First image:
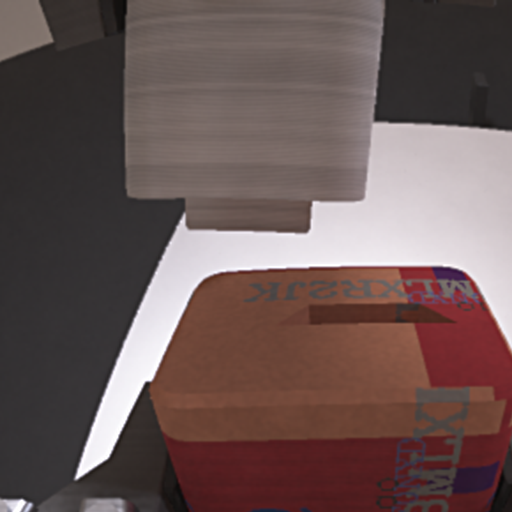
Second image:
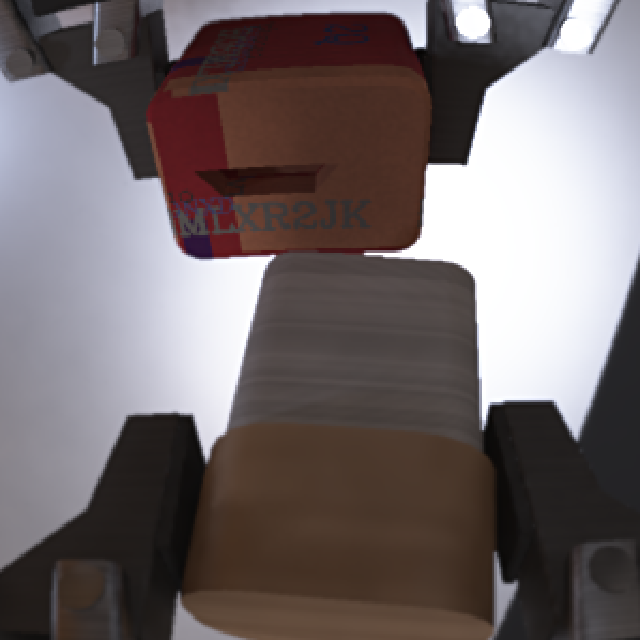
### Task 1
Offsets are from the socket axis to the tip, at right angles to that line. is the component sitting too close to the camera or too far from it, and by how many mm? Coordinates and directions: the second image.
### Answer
too far from the camera, 11.9 mm

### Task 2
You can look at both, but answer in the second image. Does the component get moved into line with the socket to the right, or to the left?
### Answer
left

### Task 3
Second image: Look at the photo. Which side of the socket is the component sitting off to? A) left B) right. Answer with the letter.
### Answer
B

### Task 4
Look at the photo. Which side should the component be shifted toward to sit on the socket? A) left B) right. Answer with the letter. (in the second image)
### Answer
A

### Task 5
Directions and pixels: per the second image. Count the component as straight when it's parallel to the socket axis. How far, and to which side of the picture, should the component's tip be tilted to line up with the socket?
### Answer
5° to the left

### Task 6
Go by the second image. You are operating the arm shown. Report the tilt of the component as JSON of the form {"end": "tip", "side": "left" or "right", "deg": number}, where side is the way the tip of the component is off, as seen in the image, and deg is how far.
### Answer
{"end": "tip", "side": "right", "deg": 5}

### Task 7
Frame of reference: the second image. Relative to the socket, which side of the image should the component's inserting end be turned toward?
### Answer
Left

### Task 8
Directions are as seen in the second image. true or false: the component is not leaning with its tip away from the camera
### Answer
true

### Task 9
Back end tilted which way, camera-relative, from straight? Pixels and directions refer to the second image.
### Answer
Away from the camera.
